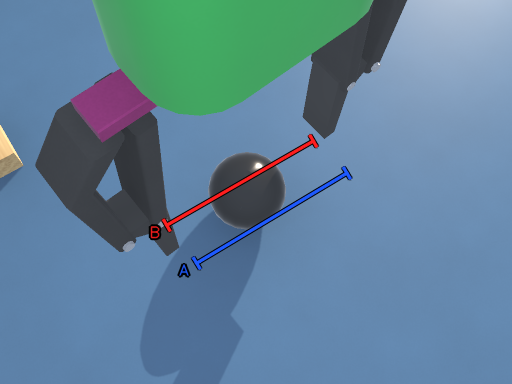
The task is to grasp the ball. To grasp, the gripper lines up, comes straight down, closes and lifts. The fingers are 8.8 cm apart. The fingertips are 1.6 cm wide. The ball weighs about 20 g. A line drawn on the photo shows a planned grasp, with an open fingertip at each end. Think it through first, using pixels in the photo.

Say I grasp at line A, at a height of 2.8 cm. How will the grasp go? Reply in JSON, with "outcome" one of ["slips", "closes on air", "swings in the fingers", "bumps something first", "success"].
Open fingertips: (196, 263) and (346, 173)
Way in: clear.
The fingers overlap it by 0.6 cm from their tips.
They meet a corner or a slope.
That's too steep for friction to hold.
Answer: {"outcome": "slips"}
